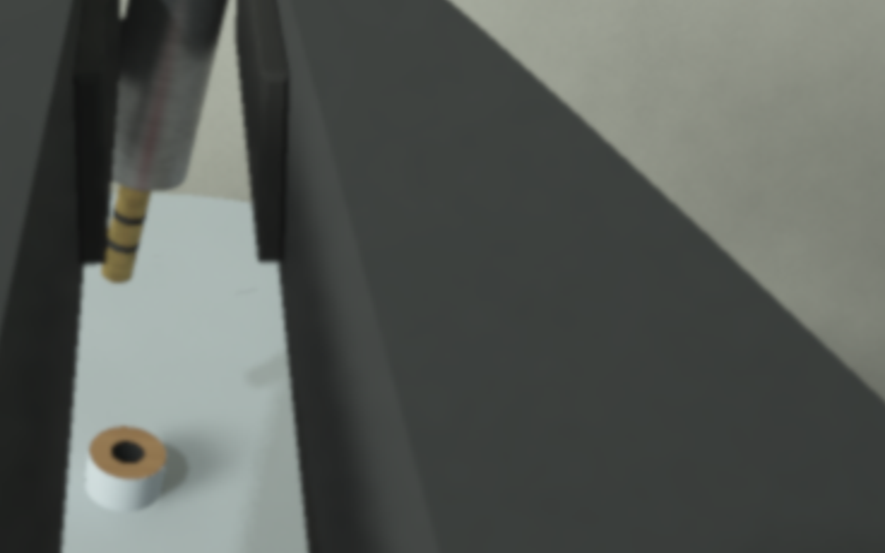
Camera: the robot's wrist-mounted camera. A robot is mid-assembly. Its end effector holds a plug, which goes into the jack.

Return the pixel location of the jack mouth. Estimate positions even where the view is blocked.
(127, 452)

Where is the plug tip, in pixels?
(115, 277)

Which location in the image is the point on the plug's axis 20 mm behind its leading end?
(152, 115)

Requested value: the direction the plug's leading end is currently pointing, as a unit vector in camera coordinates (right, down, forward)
[-0.21, 0.90, 0.37]

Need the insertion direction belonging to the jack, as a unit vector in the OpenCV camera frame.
[-0.13, 0.92, 0.37]

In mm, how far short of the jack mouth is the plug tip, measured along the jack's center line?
23.7 mm

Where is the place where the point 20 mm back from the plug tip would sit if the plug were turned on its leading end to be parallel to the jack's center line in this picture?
(136, 112)

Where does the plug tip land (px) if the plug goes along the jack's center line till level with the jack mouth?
(93, 452)

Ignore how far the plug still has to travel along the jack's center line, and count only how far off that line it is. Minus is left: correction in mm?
3.8 mm

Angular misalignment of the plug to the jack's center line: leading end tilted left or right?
left

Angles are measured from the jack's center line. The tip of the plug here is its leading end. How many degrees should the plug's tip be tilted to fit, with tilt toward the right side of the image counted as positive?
5°

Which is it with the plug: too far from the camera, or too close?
Too close to the camera, 0.7 mm.

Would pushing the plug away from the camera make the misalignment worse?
No
